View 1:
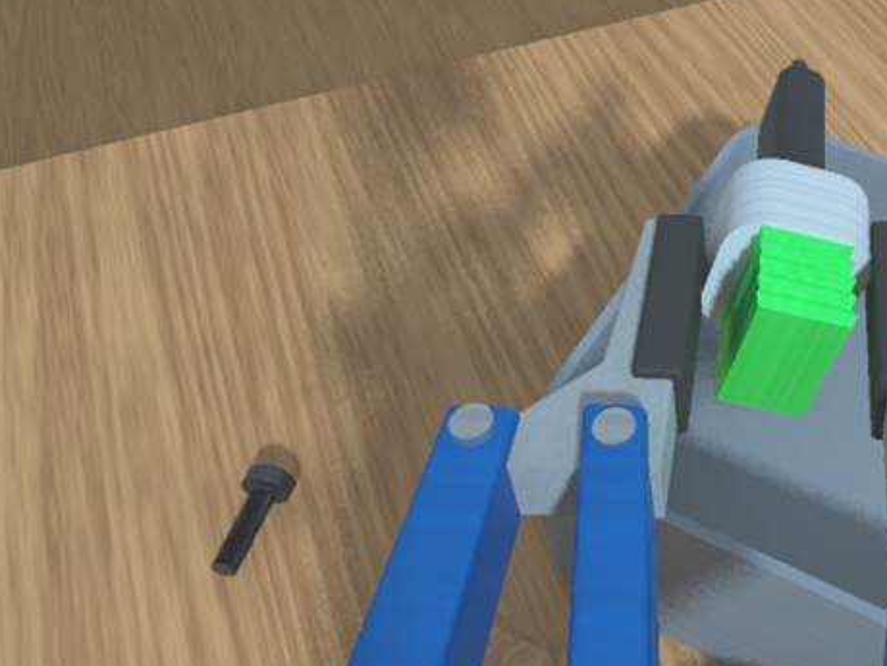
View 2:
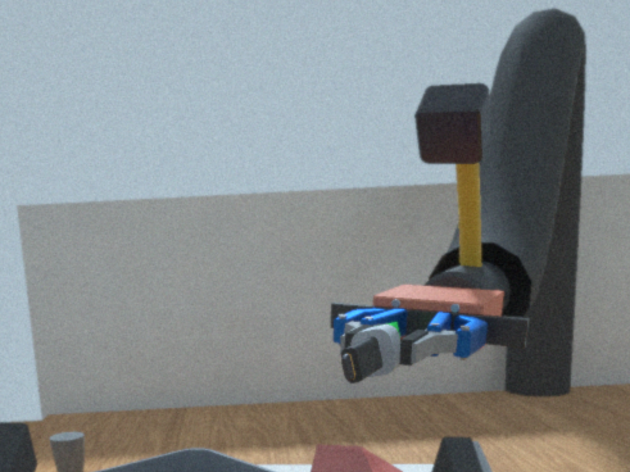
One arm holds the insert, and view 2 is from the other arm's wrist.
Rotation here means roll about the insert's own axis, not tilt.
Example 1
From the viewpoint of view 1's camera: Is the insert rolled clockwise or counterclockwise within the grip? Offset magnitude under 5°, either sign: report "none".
Clockwise
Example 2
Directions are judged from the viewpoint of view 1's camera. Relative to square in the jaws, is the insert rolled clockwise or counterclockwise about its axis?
Clockwise
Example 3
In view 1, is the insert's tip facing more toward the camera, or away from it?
Away
